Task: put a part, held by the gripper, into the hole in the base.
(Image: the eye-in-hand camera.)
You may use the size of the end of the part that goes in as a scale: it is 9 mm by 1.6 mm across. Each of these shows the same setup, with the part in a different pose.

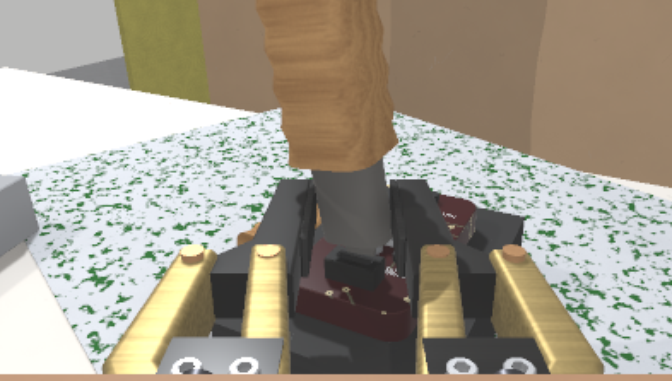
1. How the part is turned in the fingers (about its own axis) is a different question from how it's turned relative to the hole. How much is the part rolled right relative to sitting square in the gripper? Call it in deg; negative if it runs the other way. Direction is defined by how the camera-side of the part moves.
-30
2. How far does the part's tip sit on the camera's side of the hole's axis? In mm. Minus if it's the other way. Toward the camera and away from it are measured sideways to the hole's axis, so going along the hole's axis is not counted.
1
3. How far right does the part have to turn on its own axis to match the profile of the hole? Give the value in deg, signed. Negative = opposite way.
2
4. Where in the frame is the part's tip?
[361, 252]
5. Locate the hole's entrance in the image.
[354, 257]

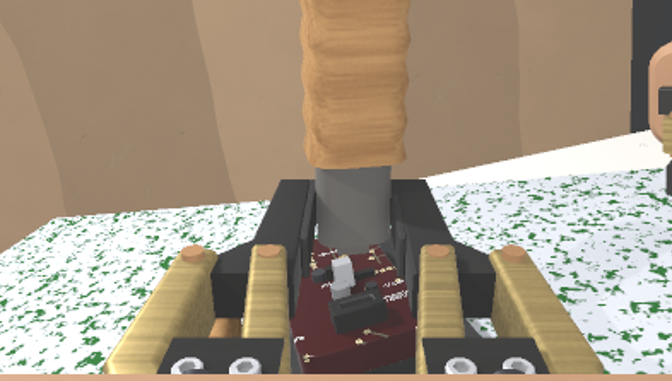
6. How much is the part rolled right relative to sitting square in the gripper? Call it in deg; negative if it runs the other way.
12
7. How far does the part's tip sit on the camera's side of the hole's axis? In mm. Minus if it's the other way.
2
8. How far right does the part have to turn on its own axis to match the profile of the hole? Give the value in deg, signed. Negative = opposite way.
3
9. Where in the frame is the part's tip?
[353, 253]
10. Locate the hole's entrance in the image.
[356, 301]

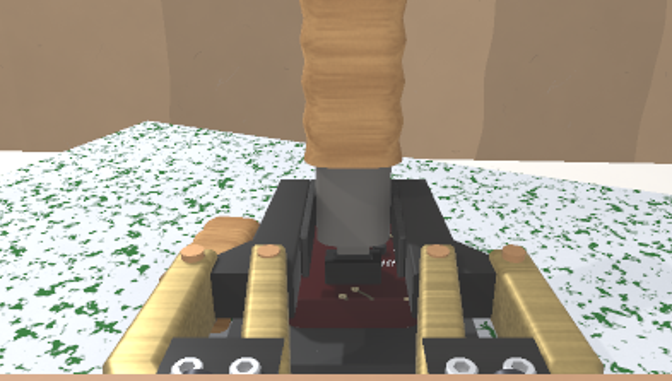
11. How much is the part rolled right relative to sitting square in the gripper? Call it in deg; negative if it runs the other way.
0
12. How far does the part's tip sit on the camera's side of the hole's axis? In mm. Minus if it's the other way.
0
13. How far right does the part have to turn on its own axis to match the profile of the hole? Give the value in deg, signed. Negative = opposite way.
0
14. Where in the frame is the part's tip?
[353, 253]
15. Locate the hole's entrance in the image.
[353, 255]

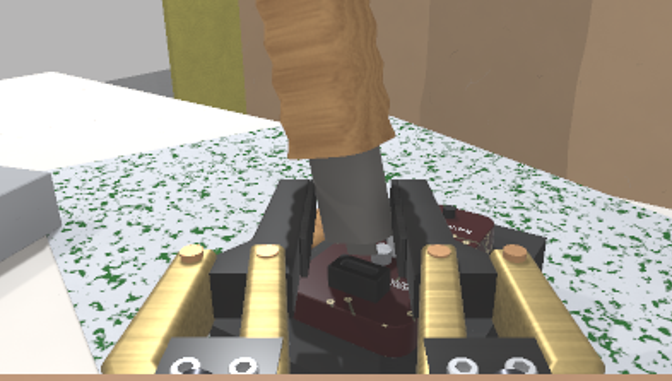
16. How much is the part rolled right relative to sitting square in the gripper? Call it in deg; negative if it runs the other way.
-31
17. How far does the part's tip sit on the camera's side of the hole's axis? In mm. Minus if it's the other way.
-2
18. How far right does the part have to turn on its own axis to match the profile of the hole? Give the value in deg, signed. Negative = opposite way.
-2
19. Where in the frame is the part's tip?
[362, 254]
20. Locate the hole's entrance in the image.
[359, 266]

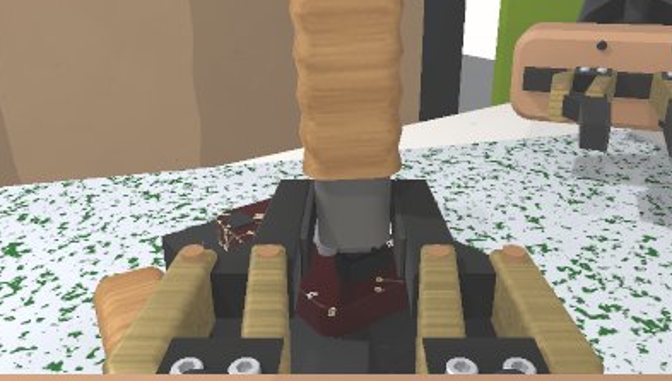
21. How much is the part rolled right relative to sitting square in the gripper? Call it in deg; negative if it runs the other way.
2
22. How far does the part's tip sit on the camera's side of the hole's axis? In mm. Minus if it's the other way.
2
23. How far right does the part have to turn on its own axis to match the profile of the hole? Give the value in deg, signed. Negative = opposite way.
36
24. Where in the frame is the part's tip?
[354, 250]
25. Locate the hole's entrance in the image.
[363, 250]

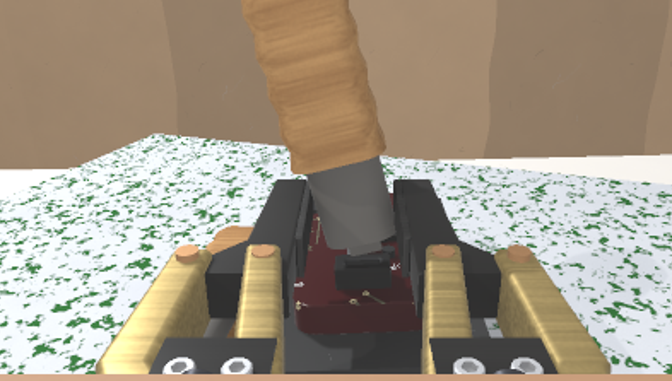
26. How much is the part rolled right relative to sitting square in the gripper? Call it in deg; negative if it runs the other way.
0
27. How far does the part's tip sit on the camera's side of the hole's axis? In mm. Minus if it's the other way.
1
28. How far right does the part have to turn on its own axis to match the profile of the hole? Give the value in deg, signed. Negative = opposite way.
0
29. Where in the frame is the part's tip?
[366, 252]
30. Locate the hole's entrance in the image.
[362, 260]
